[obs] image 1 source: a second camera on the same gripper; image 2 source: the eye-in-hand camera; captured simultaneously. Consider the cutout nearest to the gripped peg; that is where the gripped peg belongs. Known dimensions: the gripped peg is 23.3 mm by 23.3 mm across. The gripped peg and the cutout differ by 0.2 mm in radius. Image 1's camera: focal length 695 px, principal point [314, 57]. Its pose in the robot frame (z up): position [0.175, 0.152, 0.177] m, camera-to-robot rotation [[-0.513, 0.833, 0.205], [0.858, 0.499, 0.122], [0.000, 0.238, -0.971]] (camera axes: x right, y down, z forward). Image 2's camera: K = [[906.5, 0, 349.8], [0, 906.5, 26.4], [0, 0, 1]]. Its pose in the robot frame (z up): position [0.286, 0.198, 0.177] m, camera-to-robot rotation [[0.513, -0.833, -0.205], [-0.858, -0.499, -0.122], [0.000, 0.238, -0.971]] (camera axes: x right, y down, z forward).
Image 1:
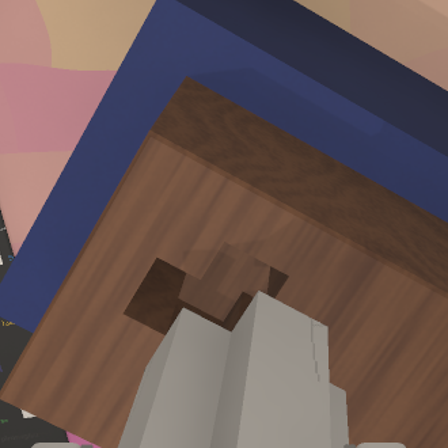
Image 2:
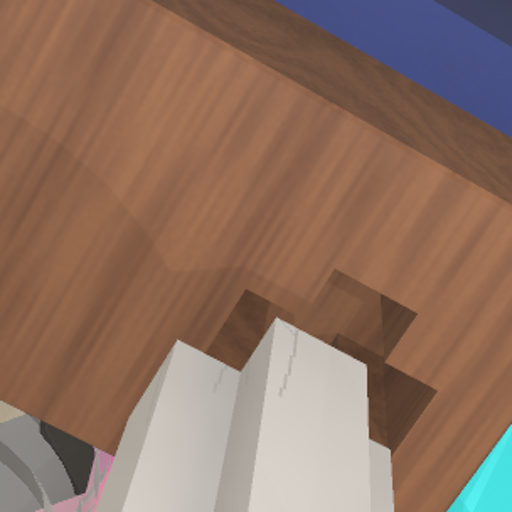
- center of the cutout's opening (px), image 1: [215, 324]
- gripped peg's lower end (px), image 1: [246, 379]
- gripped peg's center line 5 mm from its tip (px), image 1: [242, 408]
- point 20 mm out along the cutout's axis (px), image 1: [189, 434]
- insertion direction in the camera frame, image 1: [0.00, -0.24, 0.97]
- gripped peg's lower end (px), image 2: [260, 433]
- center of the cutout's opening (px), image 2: [319, 376]
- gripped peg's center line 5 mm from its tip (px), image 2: [254, 471]
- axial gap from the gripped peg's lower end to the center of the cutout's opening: 10.0 mm
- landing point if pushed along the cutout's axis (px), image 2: [269, 370]
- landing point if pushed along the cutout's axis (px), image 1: [253, 329]
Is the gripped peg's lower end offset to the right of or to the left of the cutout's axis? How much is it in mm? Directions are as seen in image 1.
right, 5.4 mm
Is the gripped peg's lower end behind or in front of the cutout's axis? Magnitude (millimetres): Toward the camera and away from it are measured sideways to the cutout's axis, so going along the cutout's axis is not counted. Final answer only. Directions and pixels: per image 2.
in front, 0.2 mm
